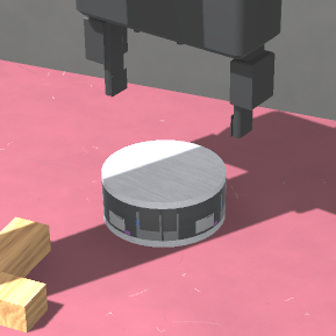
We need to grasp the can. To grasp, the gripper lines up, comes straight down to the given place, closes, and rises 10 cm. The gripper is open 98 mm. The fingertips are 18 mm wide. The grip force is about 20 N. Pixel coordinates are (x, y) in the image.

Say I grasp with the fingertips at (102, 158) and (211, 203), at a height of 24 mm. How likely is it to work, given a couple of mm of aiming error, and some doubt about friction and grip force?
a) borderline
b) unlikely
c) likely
a
